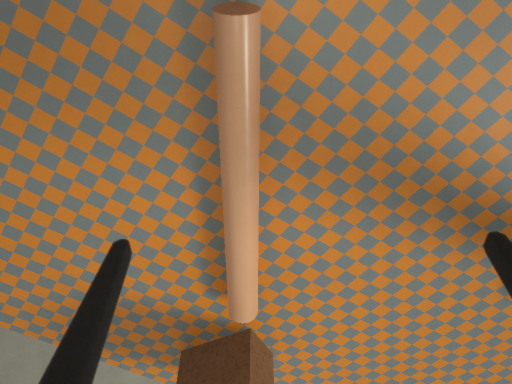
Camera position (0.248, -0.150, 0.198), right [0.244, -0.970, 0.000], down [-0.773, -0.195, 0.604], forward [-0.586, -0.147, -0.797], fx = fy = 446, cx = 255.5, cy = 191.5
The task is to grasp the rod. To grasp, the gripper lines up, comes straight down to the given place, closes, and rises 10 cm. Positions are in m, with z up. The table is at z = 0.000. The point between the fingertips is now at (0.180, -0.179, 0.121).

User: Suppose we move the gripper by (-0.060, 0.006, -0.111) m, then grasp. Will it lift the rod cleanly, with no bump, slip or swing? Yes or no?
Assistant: Yes

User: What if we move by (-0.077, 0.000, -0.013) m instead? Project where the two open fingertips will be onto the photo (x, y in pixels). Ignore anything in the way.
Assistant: (122, 369) and (353, 365)
